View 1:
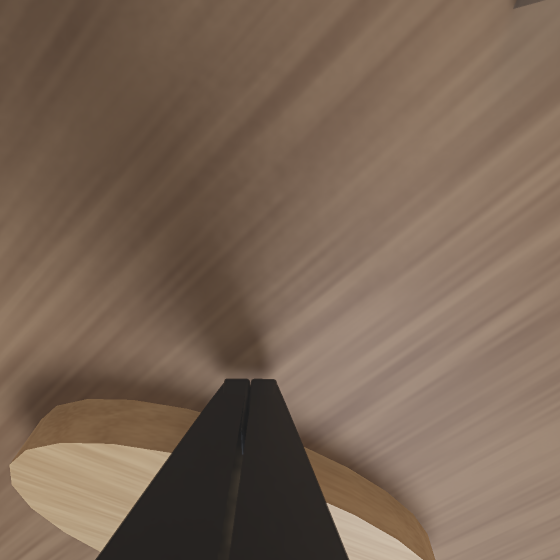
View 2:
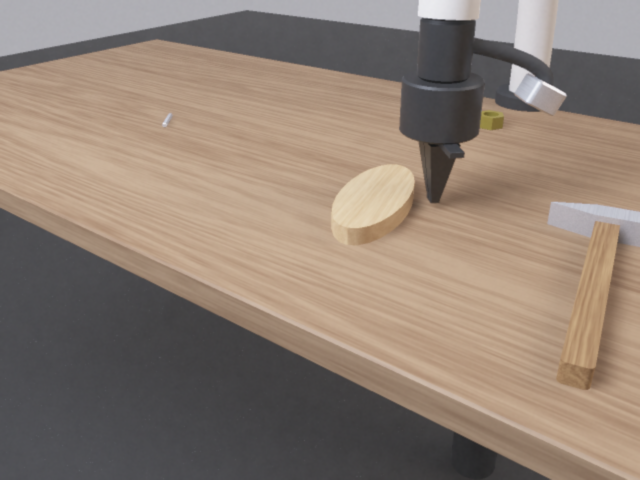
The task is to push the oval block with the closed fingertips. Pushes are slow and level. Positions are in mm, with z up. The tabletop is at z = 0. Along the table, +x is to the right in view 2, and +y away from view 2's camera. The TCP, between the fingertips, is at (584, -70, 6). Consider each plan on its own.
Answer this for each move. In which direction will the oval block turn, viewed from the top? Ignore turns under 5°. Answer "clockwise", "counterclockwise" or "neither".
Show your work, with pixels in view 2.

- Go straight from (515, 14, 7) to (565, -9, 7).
Center of mass: (374, 201)
Path: (360, 168) to (406, 176)
Looking along the push, its line passes 78 mm left of the center of mass.
Pushing on the left turns it clockwise.
Answer: clockwise

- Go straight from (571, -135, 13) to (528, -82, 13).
Center of mass: (374, 201)
Path: (430, 223) to (379, 199)
The line of the push goes through the center of mass.
That leaves almost no lever to turn it.
Answer: neither
